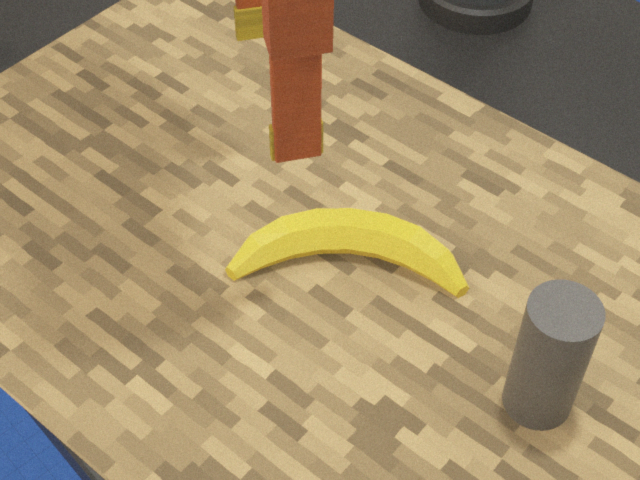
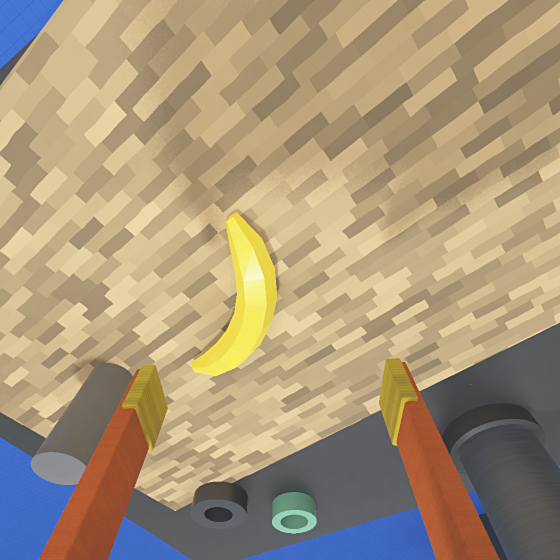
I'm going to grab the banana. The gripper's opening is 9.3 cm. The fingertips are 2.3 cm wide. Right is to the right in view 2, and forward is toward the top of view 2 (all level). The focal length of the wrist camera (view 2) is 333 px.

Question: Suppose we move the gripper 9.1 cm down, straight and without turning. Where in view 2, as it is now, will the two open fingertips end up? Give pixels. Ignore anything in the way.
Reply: (204, 282) and (344, 277)

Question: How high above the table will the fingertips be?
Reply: 2.5 cm

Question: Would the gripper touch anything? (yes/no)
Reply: no
